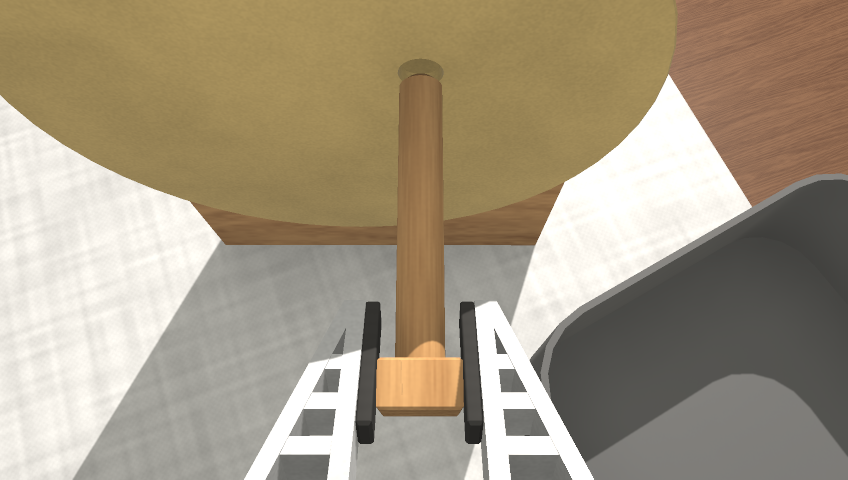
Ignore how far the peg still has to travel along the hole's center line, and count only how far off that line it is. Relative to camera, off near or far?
Far

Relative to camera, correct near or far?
Near
